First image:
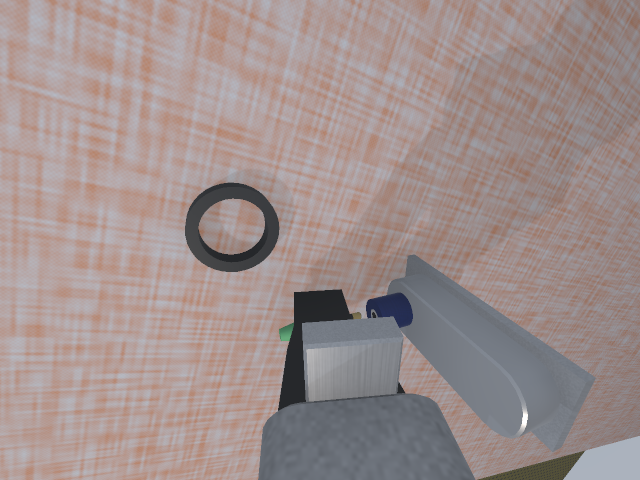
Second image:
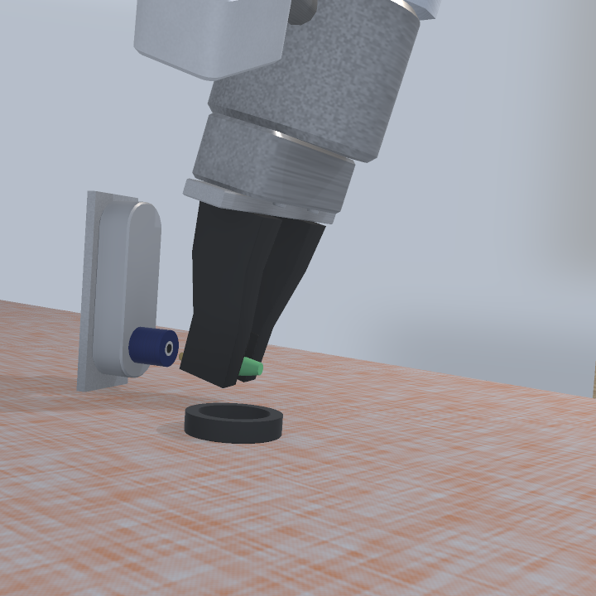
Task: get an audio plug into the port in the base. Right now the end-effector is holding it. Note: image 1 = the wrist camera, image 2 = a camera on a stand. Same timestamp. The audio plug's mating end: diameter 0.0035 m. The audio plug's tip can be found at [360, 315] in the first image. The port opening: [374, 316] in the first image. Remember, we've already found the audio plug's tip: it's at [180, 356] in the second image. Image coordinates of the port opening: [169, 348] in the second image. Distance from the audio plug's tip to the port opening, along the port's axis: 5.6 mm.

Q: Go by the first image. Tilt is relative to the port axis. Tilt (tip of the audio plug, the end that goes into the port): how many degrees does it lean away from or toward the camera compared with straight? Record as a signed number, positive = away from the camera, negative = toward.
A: -2°
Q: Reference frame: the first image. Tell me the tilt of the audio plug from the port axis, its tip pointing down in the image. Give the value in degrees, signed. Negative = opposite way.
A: 0
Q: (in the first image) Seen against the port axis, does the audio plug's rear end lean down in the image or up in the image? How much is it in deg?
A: 0°
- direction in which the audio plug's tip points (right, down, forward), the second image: [-0.92, -0.11, 0.36]
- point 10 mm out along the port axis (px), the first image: [354, 321]
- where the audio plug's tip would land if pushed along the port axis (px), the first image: [371, 312]
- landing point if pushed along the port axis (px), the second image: [168, 354]
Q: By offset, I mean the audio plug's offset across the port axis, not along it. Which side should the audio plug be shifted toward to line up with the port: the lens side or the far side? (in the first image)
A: the lens side
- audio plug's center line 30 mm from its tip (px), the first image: [296, 331]
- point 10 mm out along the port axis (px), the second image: [189, 351]
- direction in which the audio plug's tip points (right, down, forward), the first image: [0.95, -0.15, 0.27]
